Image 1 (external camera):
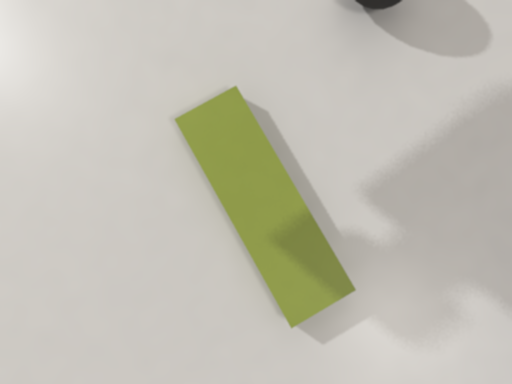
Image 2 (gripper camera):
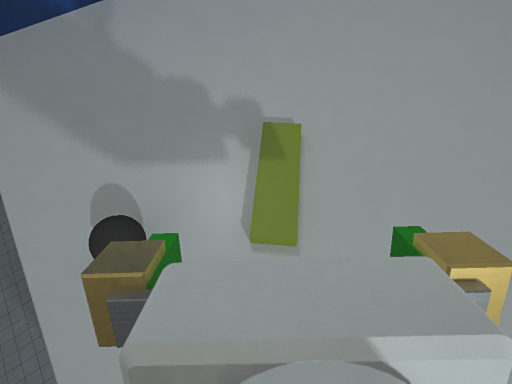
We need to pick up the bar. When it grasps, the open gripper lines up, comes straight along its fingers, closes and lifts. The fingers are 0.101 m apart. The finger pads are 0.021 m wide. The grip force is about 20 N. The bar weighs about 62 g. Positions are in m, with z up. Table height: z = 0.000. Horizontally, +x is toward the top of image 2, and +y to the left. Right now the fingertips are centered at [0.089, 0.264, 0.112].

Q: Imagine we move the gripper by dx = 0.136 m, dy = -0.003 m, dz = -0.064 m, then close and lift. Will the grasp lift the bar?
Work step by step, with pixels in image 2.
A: Open fingertips: [220, 130] and [334, 126]
Their height above the table: 0.048 m
Way in: clear.
Between the pads: nothing. They close 0.034 m to the side of it.
Answer: No
